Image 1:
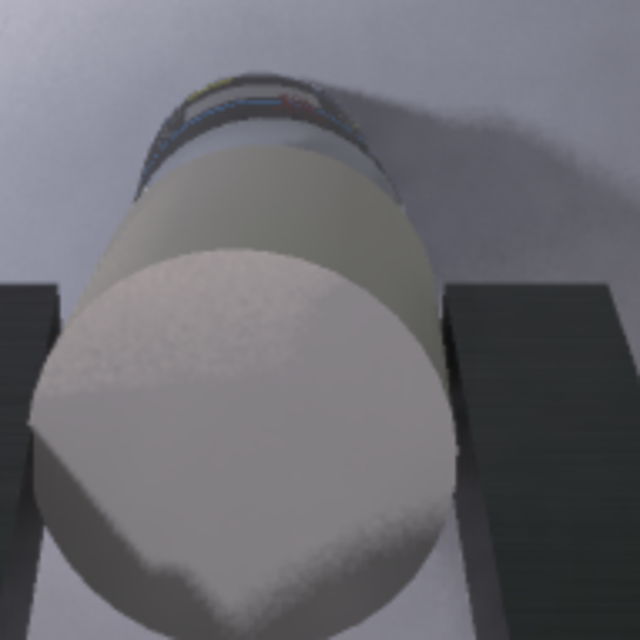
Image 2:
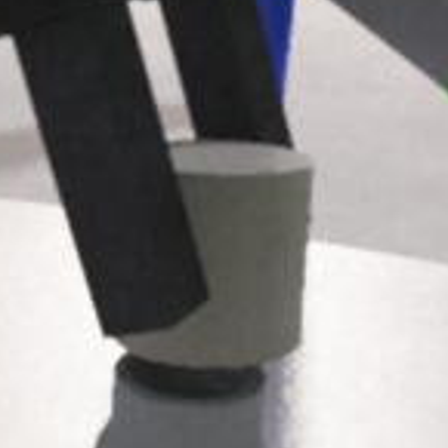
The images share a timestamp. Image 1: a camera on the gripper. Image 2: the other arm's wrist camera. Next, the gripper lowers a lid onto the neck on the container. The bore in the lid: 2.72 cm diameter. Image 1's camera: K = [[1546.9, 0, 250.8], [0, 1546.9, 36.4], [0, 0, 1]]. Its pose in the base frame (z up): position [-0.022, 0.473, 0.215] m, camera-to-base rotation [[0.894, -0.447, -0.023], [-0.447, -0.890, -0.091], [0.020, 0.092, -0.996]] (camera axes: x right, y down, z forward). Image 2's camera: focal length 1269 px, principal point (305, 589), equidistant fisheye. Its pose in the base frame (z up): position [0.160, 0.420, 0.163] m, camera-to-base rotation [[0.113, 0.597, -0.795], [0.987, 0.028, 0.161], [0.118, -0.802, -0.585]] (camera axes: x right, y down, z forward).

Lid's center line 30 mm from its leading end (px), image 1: (241, 448)
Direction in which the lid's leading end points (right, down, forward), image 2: [-0.07, 0.87, 0.49]

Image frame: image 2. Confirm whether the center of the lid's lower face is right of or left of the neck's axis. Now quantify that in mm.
Right, 2.3 mm

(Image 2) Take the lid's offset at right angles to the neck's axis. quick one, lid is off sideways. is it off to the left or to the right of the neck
to the right
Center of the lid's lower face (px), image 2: (206, 336)
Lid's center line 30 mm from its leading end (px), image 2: (214, 163)

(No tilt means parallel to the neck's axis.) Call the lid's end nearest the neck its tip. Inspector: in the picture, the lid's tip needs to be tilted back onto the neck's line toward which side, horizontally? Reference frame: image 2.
Left

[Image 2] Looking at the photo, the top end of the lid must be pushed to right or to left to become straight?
right
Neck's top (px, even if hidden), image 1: (275, 311)
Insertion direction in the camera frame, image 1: [-0.02, -0.09, 1.00]
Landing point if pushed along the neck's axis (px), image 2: (203, 369)
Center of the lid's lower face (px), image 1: (266, 309)
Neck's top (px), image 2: (190, 369)

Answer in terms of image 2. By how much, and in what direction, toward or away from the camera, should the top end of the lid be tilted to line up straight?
7° toward the camera
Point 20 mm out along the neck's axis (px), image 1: (283, 374)
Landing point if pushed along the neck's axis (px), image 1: (264, 291)
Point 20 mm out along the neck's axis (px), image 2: (199, 262)

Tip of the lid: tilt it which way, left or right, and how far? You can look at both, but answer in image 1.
6° to the left

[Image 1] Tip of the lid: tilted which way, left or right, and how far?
6° to the right
